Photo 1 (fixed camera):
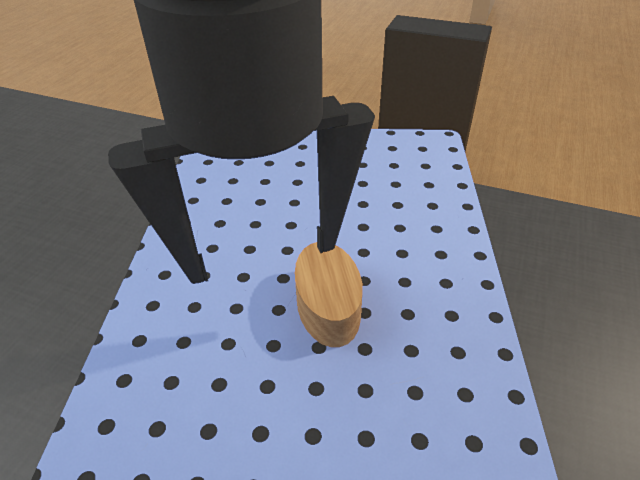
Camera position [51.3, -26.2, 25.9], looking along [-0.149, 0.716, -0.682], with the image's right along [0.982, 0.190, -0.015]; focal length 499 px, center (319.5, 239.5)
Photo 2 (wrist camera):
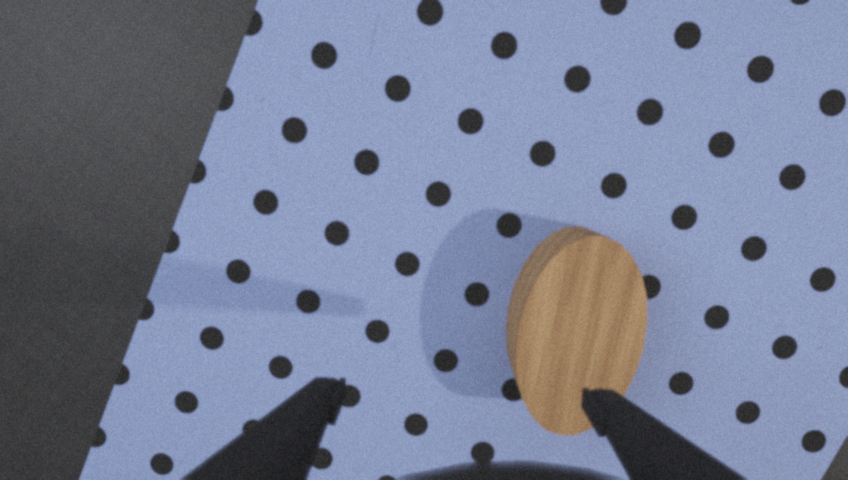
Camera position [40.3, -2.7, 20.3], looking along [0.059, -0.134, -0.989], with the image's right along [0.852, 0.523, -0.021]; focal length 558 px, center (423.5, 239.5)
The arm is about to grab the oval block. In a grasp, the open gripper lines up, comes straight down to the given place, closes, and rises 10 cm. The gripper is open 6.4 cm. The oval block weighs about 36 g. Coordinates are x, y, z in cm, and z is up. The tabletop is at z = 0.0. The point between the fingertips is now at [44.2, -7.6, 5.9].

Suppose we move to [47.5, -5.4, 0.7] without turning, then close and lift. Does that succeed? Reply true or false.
true

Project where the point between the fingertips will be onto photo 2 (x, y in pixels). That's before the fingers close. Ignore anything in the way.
[566, 327]

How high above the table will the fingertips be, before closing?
0.7 cm

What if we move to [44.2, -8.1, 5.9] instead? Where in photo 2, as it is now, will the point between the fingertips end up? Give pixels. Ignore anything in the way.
[454, 404]

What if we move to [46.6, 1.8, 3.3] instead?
[693, 142]

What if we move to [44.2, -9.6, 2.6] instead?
[427, 397]

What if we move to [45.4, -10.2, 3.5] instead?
[448, 445]

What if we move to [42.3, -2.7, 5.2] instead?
[500, 197]
